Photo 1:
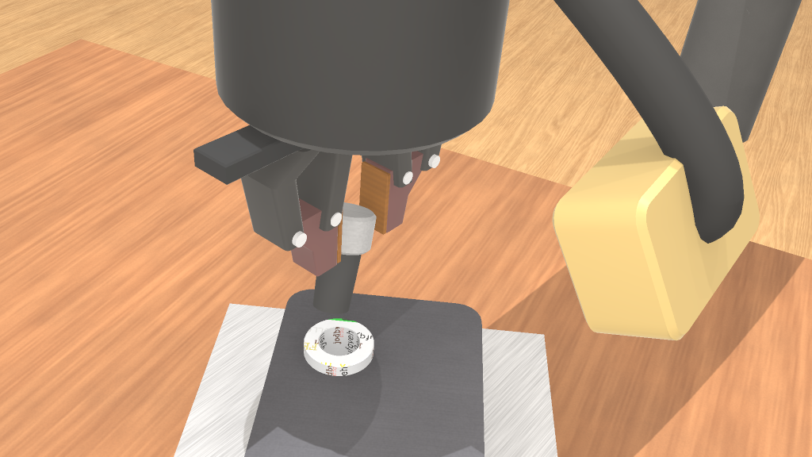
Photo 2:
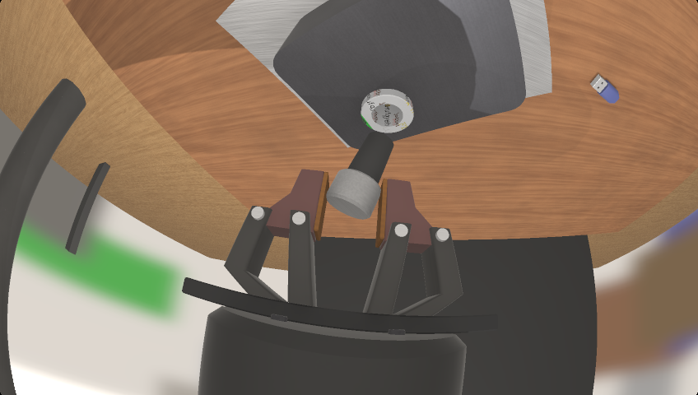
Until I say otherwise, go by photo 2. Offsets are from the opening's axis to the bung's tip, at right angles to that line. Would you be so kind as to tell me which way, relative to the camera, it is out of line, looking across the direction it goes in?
Away from the camera
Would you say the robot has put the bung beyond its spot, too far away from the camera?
Yes
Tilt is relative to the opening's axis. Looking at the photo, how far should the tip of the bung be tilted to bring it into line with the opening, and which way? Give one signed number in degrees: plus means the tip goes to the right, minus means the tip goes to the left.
-19.6°
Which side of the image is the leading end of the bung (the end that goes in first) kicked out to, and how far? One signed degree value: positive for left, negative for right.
-19.6°
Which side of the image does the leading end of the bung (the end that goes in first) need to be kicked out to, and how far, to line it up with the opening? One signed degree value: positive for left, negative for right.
19.6°
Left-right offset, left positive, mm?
3 mm
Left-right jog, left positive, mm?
-3 mm
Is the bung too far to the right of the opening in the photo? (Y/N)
N
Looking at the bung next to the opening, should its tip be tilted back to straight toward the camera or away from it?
Its tip should be tilted back away from the camera.
